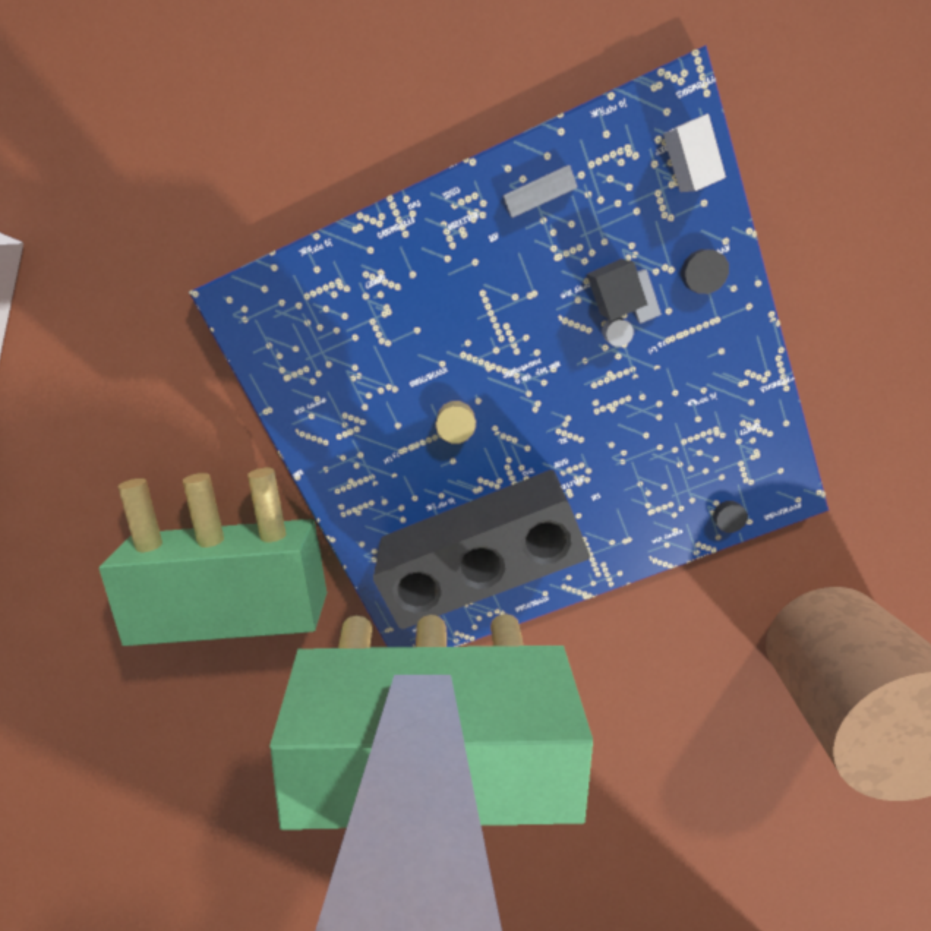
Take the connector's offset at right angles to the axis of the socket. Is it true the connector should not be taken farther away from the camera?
Yes

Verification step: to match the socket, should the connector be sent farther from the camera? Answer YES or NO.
NO

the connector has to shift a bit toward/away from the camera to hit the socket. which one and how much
toward, 6.0 mm

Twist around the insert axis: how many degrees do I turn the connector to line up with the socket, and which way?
24°, counterclockwise

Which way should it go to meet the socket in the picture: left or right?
Right
